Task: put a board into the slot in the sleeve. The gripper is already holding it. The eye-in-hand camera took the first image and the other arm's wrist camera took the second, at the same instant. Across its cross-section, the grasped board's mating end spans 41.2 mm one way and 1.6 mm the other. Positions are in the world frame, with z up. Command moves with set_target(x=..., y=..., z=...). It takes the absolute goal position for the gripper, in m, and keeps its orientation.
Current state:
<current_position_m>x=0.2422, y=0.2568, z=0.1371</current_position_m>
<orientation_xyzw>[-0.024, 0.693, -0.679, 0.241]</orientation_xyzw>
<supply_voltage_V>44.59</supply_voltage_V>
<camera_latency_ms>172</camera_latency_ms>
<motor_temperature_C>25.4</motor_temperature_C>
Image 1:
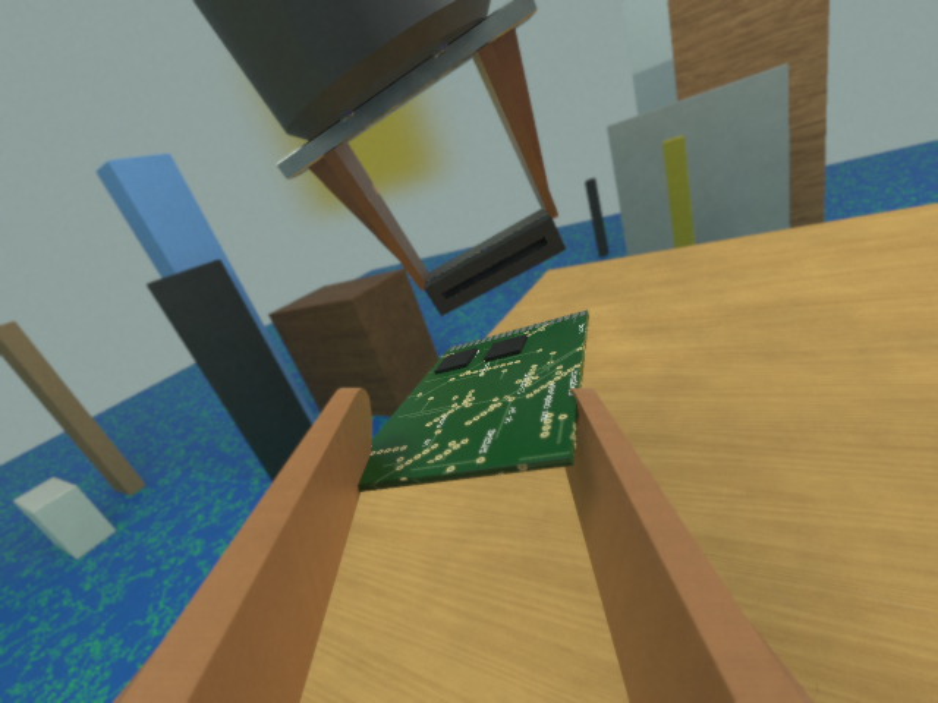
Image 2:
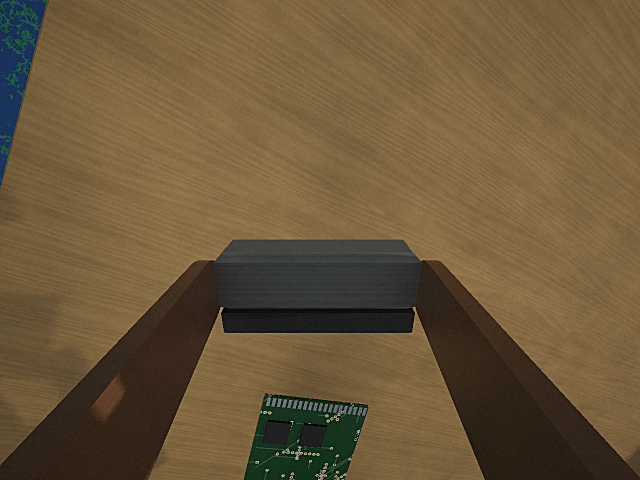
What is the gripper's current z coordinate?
0.1371
